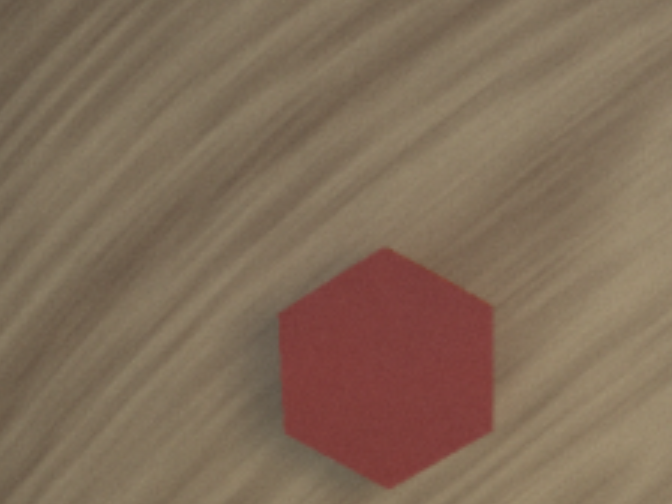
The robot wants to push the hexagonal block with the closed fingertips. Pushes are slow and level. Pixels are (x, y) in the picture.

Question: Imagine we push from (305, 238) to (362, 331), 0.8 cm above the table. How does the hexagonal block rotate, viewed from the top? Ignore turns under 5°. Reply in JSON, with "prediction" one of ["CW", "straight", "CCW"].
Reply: {"prediction": "straight"}
